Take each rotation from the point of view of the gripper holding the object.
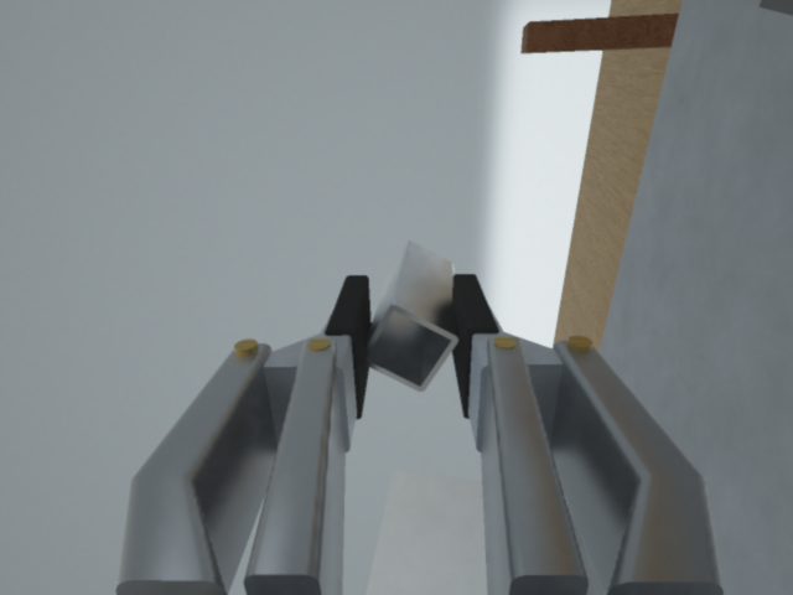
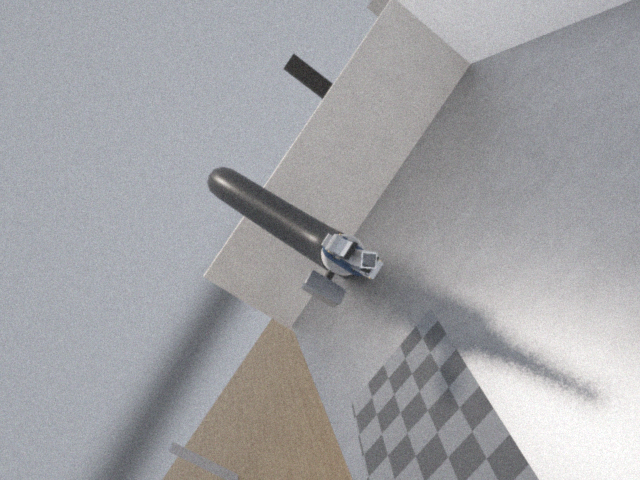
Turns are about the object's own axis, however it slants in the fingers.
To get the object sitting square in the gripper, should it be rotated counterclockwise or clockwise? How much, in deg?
28.8° counterclockwise
